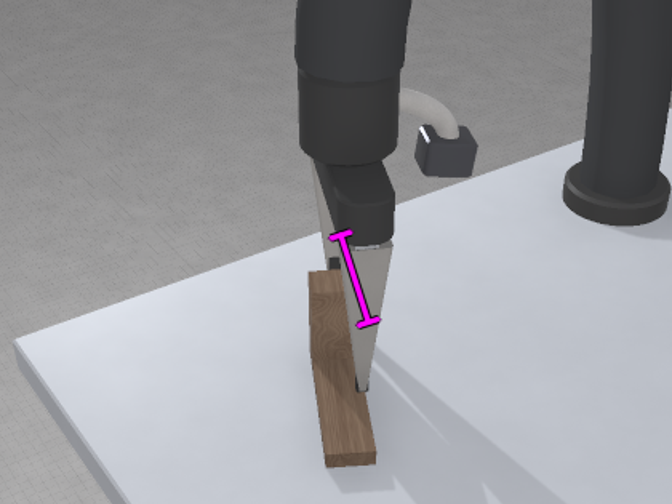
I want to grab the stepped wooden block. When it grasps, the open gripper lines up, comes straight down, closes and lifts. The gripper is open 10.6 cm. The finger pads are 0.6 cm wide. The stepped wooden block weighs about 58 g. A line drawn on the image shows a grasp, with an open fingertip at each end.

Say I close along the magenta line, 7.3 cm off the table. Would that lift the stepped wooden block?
No.
